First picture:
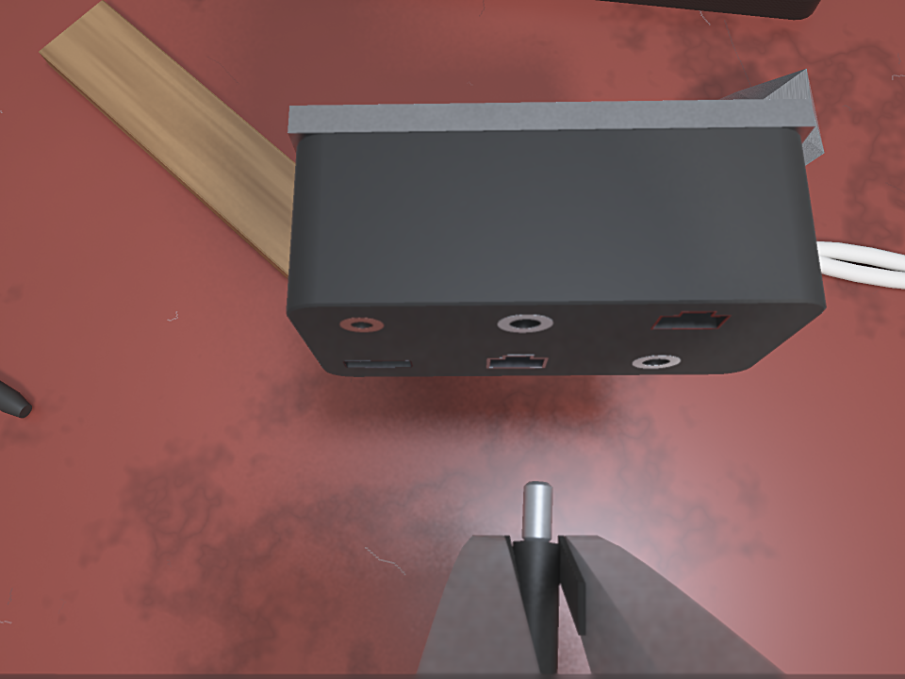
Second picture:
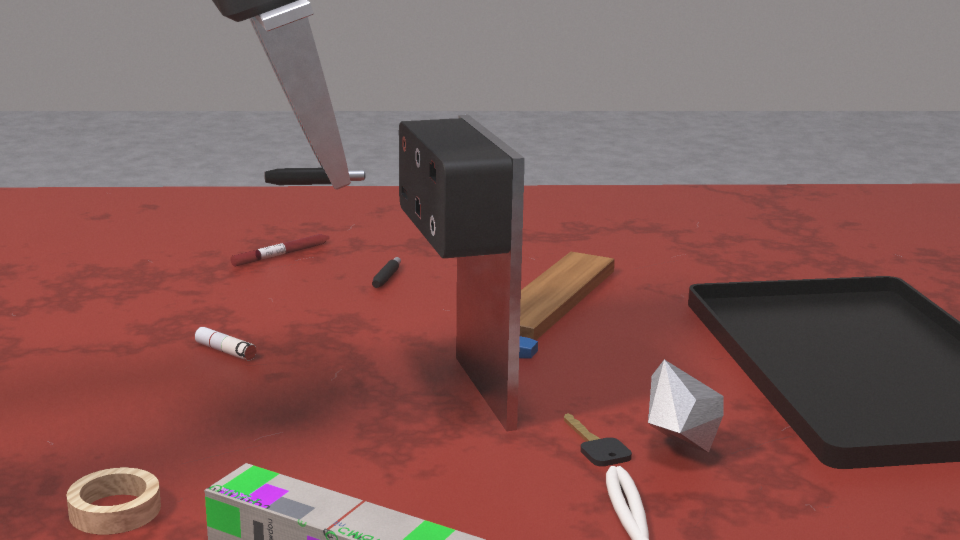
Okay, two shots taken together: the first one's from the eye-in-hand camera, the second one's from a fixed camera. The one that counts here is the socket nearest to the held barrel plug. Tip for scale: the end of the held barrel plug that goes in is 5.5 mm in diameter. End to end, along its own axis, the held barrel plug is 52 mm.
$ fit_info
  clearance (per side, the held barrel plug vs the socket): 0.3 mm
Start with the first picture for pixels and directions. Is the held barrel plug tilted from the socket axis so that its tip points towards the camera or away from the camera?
Away
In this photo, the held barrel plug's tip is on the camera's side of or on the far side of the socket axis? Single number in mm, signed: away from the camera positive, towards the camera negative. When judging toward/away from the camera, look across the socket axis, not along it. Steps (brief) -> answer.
The first picture: tip at (538, 482), socket at (525, 323)
The second picture: tip at (364, 175), socket at (417, 157)
Let g be the gap along the axis, d the offset away from the first picture's camera, and s the offset to the right in the first picture
s ≈ 1.5 mm
In the first picture it looks 29.9 mm out along the axis: 0.95 g + 0.31 d = 29.9
In the second picture it looks 7.5 mm across the axis (down is positive): 0.98 d + 0.18 s = 7.5
Solving: g = 29.1 mm, d = 7.4 mm
So: 7.4
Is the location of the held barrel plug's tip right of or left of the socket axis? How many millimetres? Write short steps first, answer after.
Tip at (538, 482), socket at (525, 323)
Gap along the axis ≈ 29.1 mm
Pushed straight in, it lands at (533, 334)
Its miss has a component of 7.8 px right
Scale that way ≈ 5.18 px/mm
Offset = 7.8 / 5.18 = 1.5 mm
So: 1.5 mm right
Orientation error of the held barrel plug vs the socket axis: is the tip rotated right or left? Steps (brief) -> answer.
Tip at (538, 482)
20 mm back along its center line: (534, 594)
If it were straight, that would be at (542, 594)
The difference has a component of 7.4 px left
At about 5.6 px/mm, that's 7.4 / 5.6 = 1.3 mm
Its rear end leans asin(1.3 / 20) = 4° that way, so its tip points right
So: Right
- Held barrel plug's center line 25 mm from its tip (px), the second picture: (316, 176)
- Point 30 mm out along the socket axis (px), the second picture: (362, 161)
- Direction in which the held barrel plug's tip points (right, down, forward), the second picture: [0.97, -0.03, 0.22]
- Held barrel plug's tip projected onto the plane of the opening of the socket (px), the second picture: (418, 171)
